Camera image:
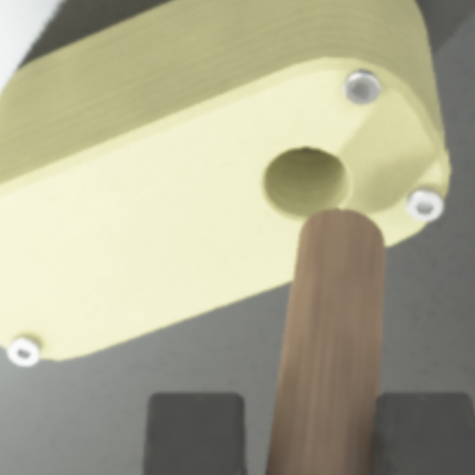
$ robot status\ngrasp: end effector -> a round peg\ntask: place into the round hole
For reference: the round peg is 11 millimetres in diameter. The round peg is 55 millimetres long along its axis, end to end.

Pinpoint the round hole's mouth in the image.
(306, 184)
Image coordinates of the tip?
(342, 237)
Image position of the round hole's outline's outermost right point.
(350, 184)
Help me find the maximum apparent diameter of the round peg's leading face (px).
72
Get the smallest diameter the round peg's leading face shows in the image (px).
55
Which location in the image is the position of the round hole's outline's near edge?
(306, 148)
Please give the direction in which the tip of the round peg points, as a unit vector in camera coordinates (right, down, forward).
[0.15, -0.46, 0.87]
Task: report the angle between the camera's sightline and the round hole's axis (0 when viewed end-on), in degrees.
36
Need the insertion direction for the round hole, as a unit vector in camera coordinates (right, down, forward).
[0.07, -0.42, 0.90]
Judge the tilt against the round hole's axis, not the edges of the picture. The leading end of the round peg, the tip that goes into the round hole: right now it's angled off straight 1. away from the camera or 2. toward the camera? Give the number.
2
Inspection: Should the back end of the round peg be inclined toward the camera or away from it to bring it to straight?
The back end should be inclined 3° toward the camera.
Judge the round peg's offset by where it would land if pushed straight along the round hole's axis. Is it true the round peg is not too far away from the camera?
No
